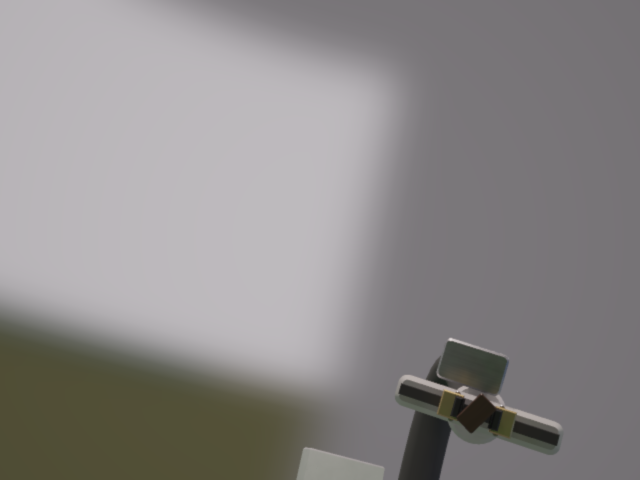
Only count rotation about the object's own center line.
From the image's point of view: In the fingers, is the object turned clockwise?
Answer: yes
